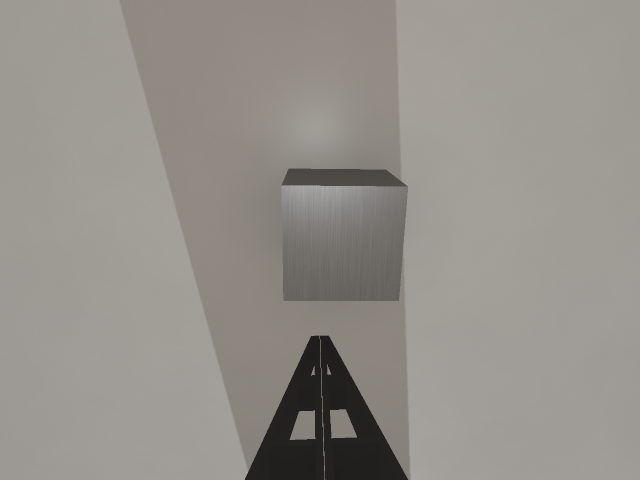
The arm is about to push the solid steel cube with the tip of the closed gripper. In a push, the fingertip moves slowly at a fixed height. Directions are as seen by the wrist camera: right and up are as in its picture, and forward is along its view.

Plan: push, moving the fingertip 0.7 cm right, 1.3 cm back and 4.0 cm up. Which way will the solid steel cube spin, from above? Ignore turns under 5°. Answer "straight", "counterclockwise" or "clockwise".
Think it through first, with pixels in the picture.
The push goes from (320, 346) to (338, 248).
In the picture, it goes mostly up.
The center of mass is at (339, 229). Projected to the push's height, it's at (340, 236).
The push's line passes through the center of mass.
Pushing up, through the center of mass, slides it with almost no turn.
Answer: straight

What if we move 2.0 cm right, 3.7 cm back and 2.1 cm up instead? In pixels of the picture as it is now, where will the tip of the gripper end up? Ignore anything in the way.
(384, 312)
